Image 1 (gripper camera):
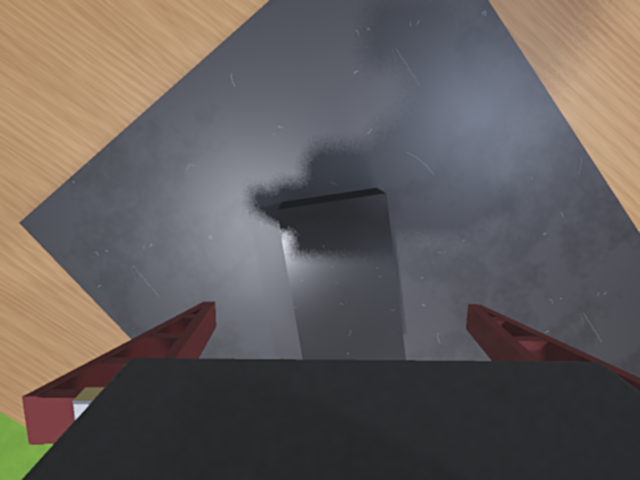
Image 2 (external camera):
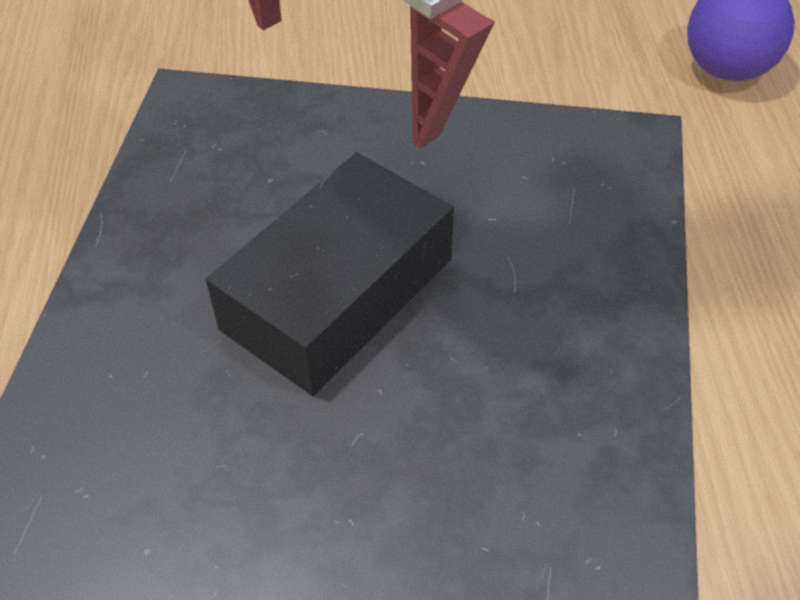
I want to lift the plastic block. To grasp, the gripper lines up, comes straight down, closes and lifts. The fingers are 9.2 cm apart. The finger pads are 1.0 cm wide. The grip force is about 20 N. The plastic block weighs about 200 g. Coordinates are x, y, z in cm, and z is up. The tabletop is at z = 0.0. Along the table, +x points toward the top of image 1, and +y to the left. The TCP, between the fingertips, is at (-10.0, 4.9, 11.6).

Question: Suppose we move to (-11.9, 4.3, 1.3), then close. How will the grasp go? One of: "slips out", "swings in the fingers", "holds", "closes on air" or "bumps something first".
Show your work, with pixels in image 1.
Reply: Open fingertips: (266, 280) and (415, 281)
Their height above the table: 1.3 cm
Way in: clear.
The fingers overlap it by 2.5 cm from their tips.
Width at the pads: 6.0 cm
Once gripped, the pads press on it about 10° from head-on.
Weight: about 200 g
Center of mass: (342, 281), 0.2 cm horizontally from the middle of where it's gripped
The pads can hold that.
Answer: holds
